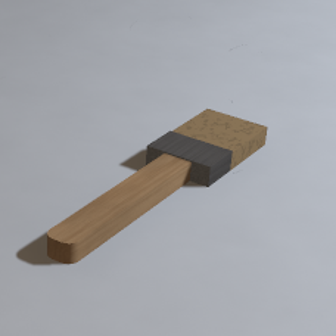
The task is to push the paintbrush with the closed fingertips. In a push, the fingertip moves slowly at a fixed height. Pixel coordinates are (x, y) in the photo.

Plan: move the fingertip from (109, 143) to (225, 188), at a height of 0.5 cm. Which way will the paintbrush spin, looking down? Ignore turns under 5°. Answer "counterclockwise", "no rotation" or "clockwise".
clockwise
